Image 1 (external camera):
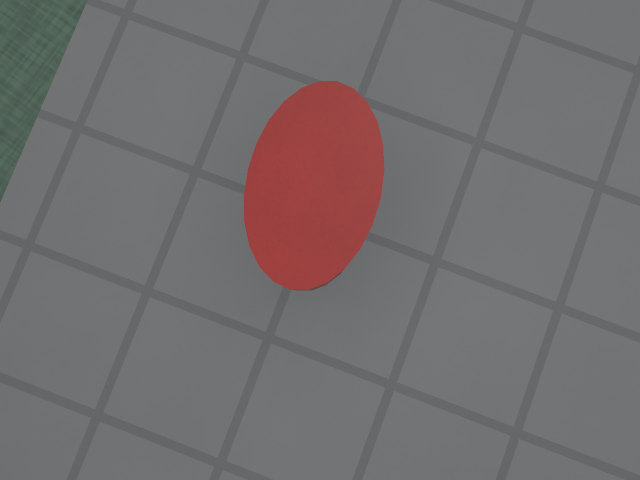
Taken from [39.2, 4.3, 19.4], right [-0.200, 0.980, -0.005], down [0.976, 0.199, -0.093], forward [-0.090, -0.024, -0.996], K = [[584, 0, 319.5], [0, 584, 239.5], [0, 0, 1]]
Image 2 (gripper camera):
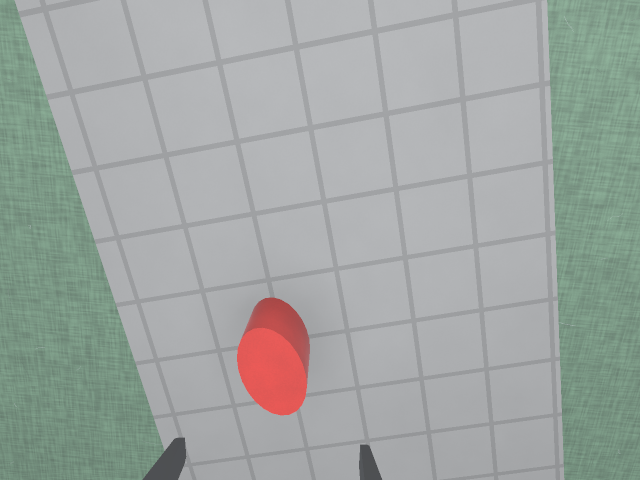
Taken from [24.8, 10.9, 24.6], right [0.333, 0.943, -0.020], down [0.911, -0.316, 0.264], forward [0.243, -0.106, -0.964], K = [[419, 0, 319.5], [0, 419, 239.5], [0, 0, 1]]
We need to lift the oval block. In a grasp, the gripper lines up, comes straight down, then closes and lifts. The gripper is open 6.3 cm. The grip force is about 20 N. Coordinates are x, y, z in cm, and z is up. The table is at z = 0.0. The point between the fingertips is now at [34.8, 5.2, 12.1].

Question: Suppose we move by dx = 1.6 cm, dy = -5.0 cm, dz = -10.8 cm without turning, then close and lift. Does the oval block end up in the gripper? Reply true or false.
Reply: false

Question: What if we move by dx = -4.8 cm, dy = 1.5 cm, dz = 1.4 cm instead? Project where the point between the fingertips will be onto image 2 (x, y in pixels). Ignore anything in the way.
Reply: [256, 345]

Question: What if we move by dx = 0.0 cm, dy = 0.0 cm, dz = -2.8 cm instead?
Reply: [280, 401]

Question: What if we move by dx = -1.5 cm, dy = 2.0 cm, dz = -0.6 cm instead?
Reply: [310, 391]
